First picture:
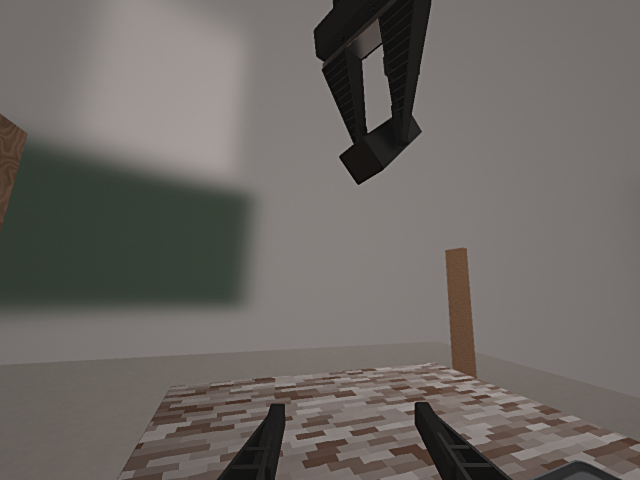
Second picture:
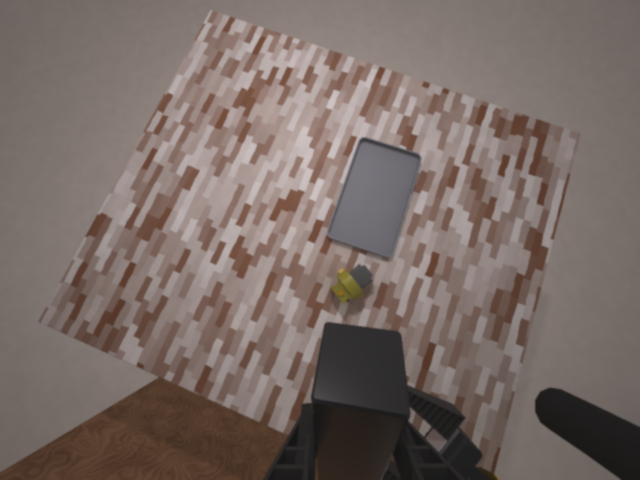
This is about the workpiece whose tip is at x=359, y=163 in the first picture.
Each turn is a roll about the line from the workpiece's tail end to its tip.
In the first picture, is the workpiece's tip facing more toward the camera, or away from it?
Toward
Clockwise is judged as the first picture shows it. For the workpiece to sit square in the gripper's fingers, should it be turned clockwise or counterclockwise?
Clockwise
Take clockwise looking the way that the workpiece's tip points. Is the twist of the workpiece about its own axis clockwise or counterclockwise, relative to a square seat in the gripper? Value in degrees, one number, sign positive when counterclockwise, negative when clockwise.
-10
